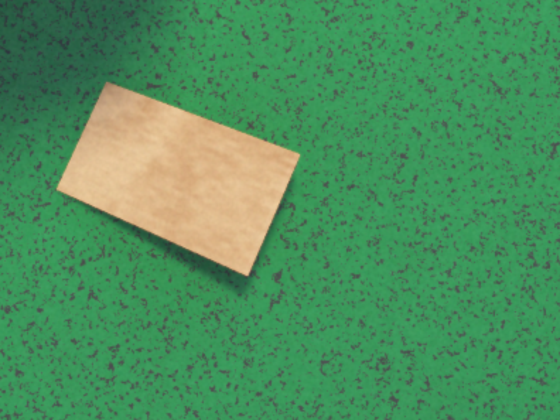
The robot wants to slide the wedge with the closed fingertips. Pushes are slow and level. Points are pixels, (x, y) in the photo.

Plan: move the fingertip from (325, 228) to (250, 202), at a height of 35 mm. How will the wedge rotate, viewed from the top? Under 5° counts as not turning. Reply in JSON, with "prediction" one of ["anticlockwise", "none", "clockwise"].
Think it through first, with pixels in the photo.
In the photo, it goes mostly left.
The center of mass is at (200, 186).
The push's line passes through the center of mass.
Pushing left, through the center of mass, slides it with almost no turn.
Answer: {"prediction": "none"}
